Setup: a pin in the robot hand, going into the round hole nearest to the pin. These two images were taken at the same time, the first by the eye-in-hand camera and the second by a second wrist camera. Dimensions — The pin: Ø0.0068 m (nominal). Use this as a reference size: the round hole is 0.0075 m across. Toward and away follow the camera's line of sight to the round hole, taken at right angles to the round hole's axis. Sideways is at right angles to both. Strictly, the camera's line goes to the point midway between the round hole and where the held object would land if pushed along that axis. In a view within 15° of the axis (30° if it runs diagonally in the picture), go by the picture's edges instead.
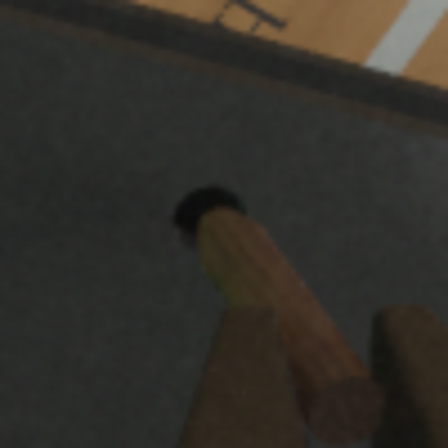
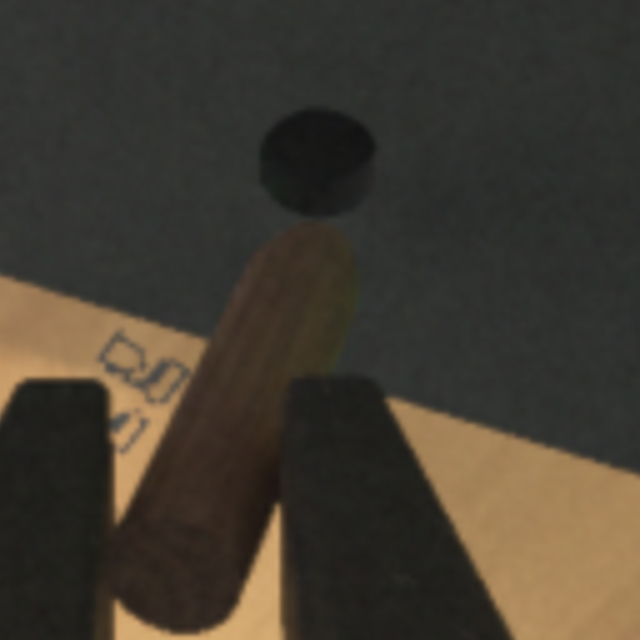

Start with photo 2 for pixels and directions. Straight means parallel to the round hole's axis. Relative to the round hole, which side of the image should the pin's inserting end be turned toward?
Left

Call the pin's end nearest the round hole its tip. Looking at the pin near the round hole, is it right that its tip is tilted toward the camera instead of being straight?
No

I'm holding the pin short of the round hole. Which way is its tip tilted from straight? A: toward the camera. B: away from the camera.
B

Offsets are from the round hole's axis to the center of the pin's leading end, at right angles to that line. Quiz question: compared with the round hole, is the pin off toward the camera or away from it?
Away from it

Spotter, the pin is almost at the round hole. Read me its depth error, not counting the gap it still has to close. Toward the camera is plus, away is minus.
-2 mm
